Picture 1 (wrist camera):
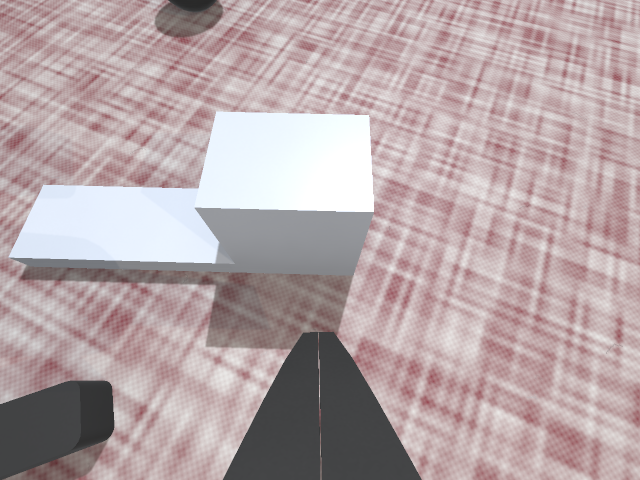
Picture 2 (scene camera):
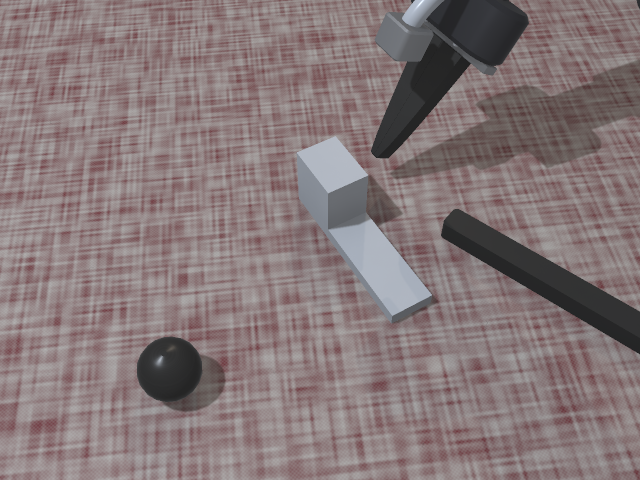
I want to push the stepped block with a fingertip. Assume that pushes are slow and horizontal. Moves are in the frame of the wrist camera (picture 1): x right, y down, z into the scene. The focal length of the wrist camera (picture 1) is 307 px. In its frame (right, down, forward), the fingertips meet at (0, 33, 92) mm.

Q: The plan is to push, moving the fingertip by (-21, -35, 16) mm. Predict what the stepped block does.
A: It slides along with almost no turn.
